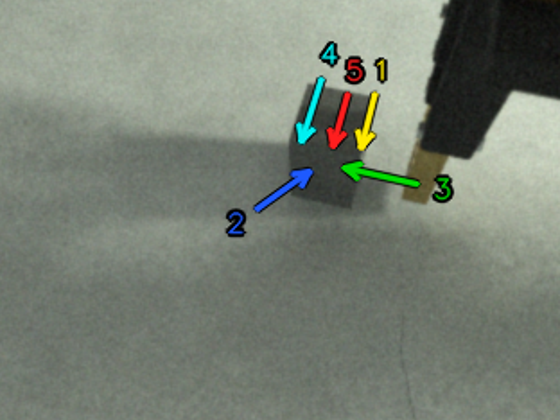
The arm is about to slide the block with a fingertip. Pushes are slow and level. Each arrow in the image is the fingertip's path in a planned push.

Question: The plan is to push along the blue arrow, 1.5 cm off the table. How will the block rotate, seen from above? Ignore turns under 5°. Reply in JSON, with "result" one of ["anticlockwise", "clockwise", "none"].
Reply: {"result": "clockwise"}
